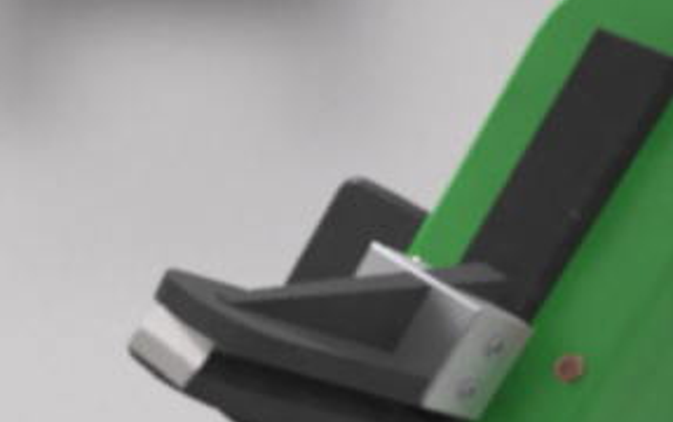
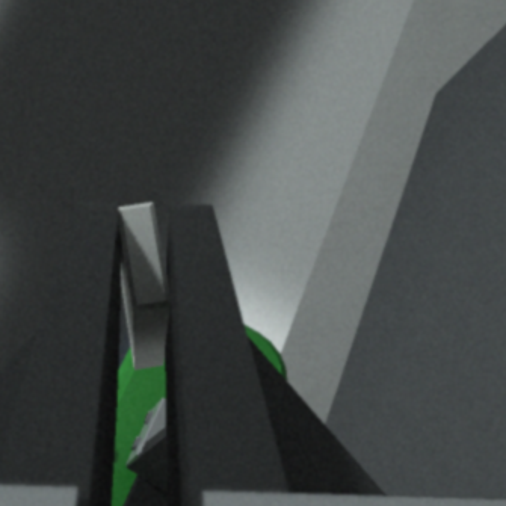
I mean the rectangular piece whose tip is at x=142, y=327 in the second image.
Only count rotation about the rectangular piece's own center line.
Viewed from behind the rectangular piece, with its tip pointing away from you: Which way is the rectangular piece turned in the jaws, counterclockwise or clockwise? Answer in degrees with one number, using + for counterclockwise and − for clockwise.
+10
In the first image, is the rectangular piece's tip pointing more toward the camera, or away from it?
Toward
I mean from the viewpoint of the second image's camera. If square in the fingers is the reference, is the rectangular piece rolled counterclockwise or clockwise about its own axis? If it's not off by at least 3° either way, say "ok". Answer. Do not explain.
Counterclockwise
